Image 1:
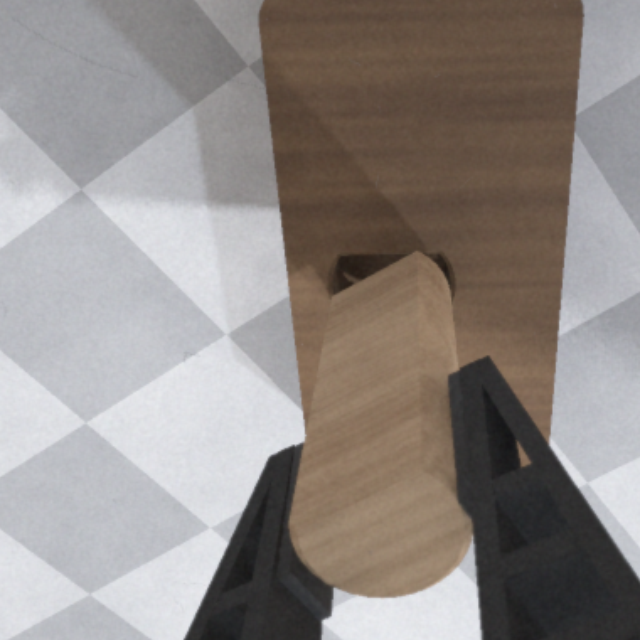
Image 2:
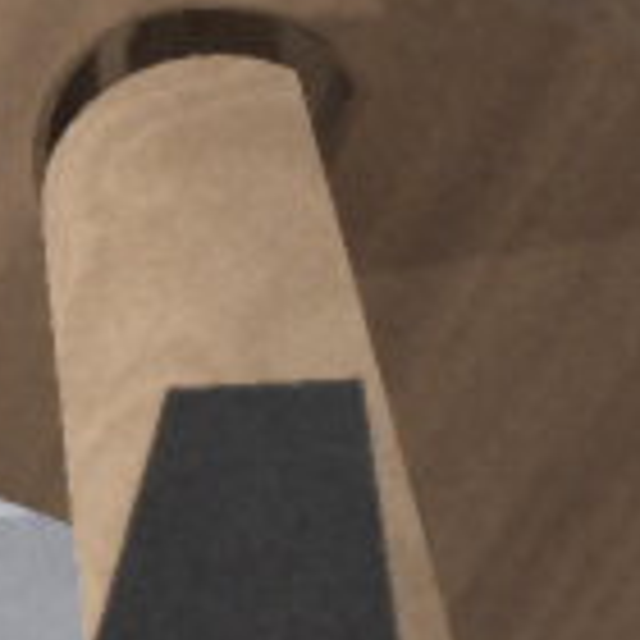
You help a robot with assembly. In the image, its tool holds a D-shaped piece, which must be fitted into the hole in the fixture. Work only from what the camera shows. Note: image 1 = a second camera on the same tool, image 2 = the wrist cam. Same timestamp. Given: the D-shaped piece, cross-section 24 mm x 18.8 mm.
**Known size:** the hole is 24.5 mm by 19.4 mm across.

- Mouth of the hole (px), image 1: (391, 286)
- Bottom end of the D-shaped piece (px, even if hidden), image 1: (391, 298)
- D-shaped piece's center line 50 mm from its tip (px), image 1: (385, 433)
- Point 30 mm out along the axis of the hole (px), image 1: (391, 375)
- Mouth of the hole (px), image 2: (212, 164)
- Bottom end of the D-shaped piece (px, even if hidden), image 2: (208, 192)
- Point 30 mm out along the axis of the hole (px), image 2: (198, 395)
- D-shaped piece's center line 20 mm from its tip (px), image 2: (240, 356)
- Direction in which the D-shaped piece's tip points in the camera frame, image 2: [-0.16, -0.58, 0.80]
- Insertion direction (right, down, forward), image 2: [-0.03, -0.54, 0.84]
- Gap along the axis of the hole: 4.2 mm
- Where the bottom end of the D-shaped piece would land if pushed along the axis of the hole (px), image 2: (209, 163)
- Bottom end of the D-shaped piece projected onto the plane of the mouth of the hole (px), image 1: (391, 287)
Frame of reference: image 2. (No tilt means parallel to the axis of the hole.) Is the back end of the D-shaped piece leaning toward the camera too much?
No
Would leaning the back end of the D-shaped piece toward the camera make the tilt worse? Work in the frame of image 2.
No
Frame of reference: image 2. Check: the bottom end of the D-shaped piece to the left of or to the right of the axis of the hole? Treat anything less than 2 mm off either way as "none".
none
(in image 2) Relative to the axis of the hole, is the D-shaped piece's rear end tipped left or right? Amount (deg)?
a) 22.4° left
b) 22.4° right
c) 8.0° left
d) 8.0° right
d
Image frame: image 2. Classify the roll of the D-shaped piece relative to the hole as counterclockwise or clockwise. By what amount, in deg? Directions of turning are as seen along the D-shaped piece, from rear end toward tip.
Counterclockwise, 28.4°
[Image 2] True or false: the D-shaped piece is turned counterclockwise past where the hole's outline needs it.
True
